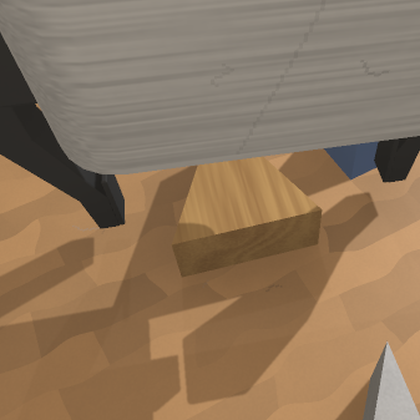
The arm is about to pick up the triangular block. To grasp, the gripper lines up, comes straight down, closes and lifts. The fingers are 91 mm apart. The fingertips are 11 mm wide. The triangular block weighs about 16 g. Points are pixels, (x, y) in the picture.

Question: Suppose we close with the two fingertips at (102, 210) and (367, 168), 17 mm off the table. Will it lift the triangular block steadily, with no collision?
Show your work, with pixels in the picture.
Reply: Way in: clear.
The fingers overlap it by 4 mm from their tips.
Width at the pads: 35 mm
Once gripped, the pads press on it about 25° from head-on.
Weight: about 16 g
Center of mass: (237, 202), 1 mm horizontally from the middle of where it's gripped
The pads can hold that.
Answer: Yes
